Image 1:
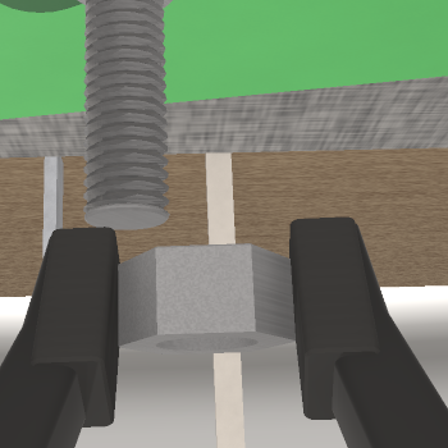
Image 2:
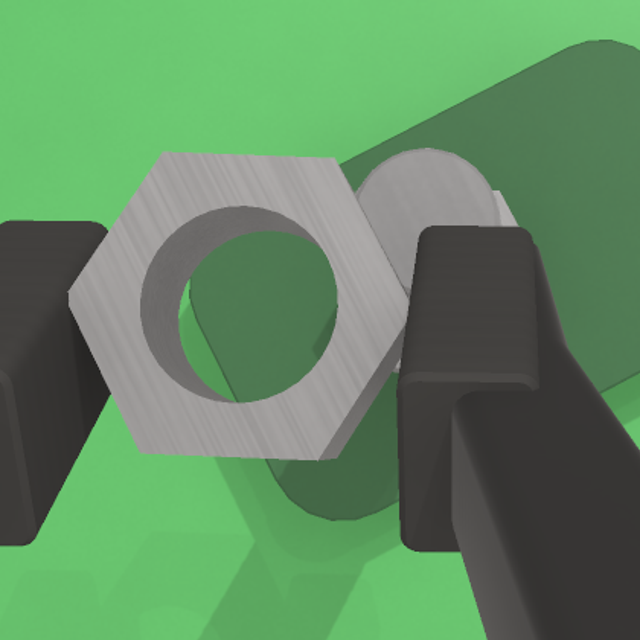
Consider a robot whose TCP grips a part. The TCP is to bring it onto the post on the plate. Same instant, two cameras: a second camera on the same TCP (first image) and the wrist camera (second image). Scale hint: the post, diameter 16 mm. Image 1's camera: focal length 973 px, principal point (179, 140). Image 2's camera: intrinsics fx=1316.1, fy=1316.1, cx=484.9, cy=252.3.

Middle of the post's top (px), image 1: (126, 220)
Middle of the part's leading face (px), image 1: (204, 261)
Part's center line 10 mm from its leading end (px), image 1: (206, 321)
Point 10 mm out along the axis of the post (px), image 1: (127, 274)
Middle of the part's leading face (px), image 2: (266, 318)
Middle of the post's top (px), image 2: (424, 219)
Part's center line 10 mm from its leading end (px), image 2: (246, 307)
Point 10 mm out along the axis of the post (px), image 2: (419, 202)
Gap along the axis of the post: 10.6 mm
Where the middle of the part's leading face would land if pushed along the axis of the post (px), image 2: (284, 327)
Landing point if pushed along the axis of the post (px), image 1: (201, 200)
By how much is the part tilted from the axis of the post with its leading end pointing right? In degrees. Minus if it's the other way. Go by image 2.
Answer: 0
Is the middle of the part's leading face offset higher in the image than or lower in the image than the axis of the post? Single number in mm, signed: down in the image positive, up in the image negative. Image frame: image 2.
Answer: +11.2
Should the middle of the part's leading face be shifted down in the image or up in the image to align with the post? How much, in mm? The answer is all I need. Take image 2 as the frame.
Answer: 11.2 mm up
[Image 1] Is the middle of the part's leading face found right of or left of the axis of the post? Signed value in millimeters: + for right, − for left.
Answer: +13.4
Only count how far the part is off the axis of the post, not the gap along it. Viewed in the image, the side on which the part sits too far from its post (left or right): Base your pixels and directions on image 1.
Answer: Right
